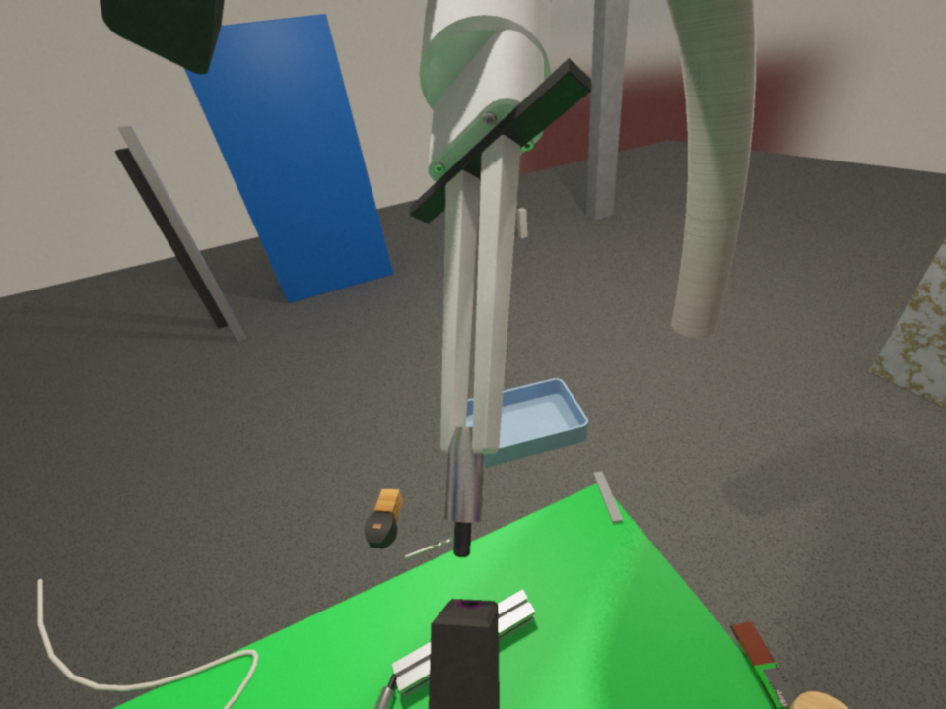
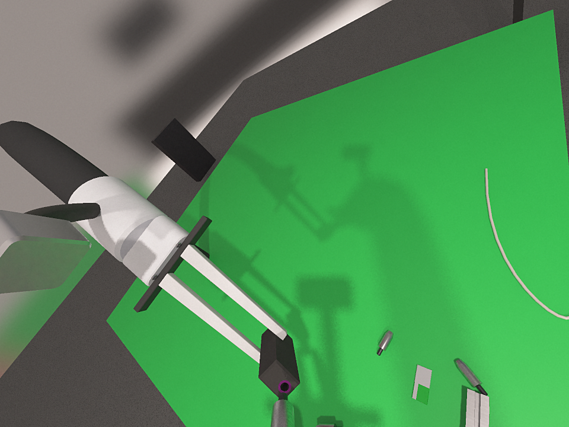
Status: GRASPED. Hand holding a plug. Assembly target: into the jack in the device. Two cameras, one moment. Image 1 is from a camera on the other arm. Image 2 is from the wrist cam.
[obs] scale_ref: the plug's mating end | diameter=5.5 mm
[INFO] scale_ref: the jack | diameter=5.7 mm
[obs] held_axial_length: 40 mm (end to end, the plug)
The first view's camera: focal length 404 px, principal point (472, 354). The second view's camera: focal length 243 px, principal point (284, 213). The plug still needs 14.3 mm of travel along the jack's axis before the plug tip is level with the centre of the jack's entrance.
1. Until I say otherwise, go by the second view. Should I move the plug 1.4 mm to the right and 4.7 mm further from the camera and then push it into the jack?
No. Swing the plug's back end 4 degrees to the right, pivoting on its tip. Then make that move, and push it straight in.
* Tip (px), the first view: (461, 556)
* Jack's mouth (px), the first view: (469, 603)
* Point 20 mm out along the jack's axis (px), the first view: (470, 535)
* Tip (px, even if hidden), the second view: (283, 395)
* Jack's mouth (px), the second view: (284, 386)
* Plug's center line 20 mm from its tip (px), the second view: (282, 424)
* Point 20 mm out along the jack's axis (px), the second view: (286, 411)
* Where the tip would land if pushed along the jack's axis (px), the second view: (282, 379)
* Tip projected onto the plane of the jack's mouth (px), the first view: (461, 607)
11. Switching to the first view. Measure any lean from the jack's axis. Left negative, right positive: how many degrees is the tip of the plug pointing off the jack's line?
-2°
